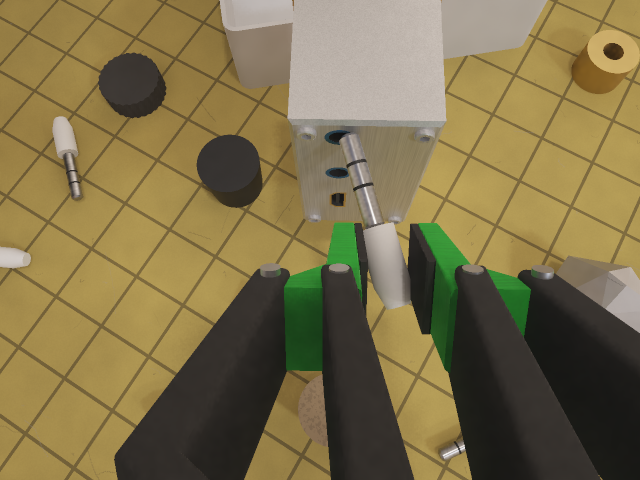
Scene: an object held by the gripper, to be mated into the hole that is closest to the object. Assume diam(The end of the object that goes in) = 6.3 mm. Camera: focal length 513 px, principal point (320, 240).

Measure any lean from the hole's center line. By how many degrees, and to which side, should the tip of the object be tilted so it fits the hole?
17° to the right
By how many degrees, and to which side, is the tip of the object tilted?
17° to the left
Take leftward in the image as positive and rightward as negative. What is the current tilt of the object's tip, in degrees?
17°
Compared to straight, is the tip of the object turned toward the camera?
Yes
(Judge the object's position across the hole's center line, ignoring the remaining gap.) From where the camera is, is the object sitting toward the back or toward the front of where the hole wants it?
front
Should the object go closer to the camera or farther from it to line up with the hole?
Farther
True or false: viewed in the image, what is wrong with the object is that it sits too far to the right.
True
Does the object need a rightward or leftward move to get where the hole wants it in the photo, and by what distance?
Leftward, 2.6 mm
